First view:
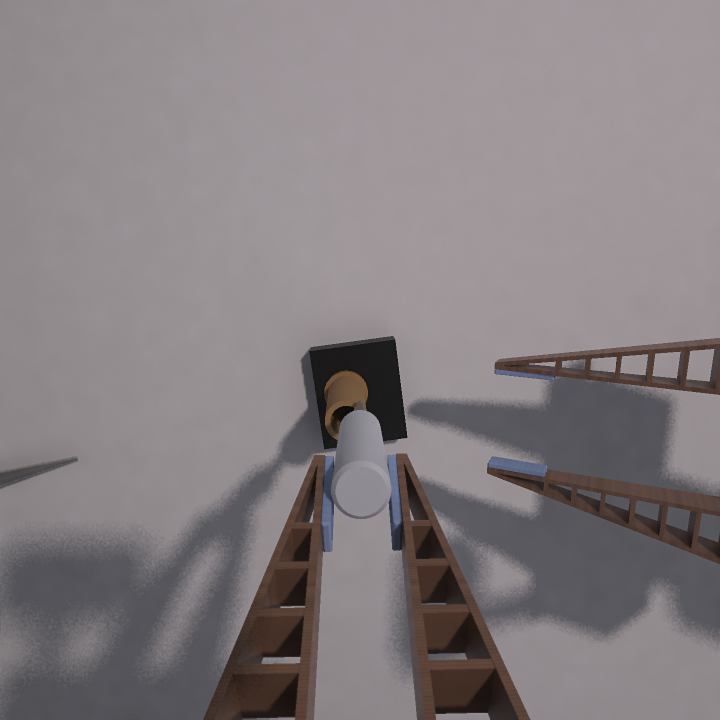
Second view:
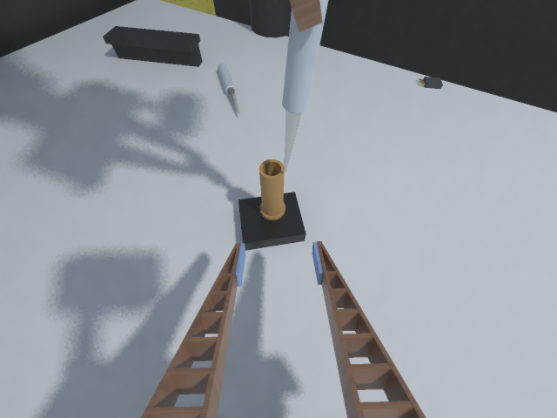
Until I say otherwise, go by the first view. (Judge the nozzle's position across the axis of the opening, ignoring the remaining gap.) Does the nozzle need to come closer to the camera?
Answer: No.
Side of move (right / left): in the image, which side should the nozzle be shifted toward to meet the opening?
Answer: Left
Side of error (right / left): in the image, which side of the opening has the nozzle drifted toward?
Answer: Right
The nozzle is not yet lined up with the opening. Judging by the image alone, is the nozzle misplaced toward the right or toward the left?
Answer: Toward the right
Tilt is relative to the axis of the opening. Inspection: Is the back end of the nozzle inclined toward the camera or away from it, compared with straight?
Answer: The back end is inclined 4° toward the camera.
